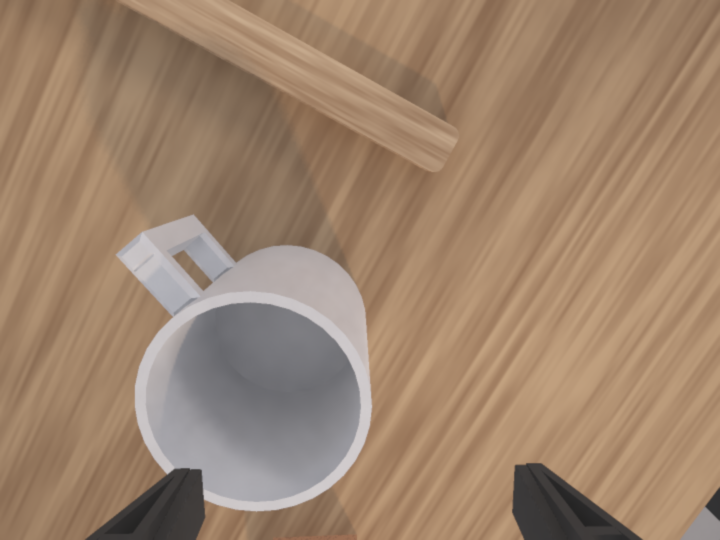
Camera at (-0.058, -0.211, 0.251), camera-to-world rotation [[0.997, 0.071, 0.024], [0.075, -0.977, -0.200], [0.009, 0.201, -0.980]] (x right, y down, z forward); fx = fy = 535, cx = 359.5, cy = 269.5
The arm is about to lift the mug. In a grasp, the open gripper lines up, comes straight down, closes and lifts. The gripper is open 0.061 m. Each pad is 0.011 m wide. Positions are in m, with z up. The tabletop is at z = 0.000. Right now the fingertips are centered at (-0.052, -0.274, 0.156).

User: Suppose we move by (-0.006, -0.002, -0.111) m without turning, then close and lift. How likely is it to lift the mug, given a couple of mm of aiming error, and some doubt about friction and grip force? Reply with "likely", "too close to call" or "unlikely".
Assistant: likely
